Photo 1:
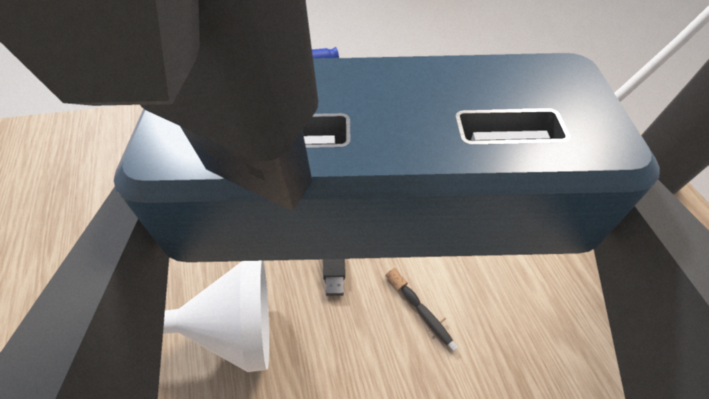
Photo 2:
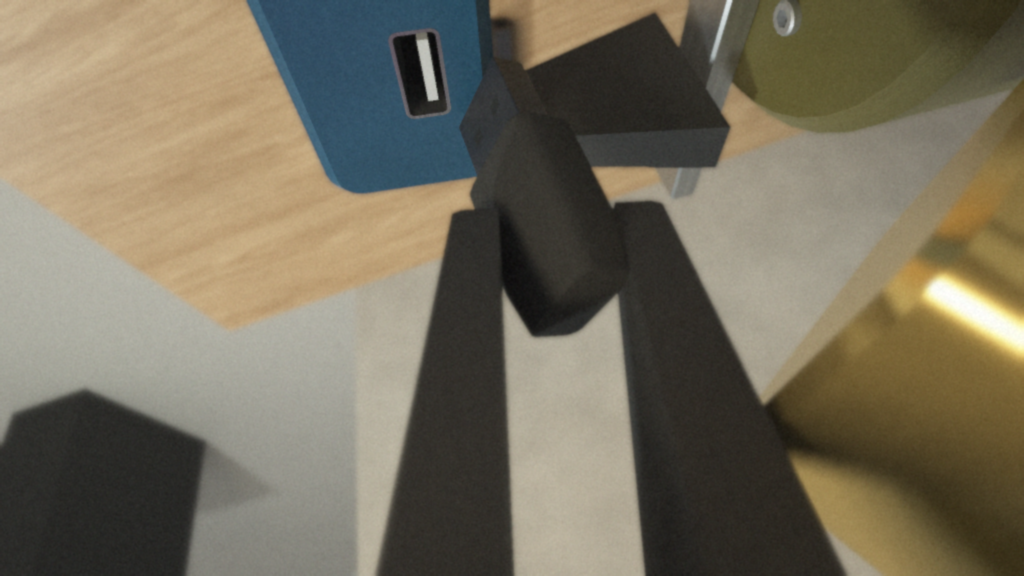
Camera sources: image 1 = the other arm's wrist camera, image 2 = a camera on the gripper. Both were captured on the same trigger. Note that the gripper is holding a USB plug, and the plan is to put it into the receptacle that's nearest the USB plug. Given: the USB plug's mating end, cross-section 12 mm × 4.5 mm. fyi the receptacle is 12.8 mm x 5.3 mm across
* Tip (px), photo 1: (258,175)
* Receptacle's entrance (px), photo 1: (297,130)
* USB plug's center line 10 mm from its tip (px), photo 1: (235,118)
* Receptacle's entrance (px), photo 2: (421,76)
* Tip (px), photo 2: (488,95)
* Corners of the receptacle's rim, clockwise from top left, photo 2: (391,36), (434,30), (448,111), (410,116)
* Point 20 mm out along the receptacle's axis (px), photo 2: (437,195)
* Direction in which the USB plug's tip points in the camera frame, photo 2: [-0.31, -0.82, 0.48]
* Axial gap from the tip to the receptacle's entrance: 1.1 mm
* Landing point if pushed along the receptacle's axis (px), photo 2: (487,90)
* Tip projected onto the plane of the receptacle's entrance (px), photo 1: (260,181)
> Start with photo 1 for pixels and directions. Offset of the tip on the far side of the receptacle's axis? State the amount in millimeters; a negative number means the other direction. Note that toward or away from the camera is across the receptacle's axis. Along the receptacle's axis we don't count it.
-7.2
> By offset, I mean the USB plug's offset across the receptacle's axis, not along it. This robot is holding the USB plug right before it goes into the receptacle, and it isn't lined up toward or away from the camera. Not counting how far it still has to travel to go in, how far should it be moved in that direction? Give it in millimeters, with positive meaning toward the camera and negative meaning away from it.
-7.2 mm
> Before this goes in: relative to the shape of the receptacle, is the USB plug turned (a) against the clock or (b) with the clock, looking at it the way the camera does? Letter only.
b
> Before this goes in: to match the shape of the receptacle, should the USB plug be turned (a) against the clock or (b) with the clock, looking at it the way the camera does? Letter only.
a
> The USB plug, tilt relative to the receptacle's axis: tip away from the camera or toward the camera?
Away
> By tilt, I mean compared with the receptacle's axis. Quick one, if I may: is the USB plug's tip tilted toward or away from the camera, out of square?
Away
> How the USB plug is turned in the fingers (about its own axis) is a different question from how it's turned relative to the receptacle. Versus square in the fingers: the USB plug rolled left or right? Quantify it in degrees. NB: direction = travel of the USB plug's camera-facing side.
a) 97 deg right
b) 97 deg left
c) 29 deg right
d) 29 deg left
d
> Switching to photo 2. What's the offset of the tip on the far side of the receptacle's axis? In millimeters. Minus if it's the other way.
3.9
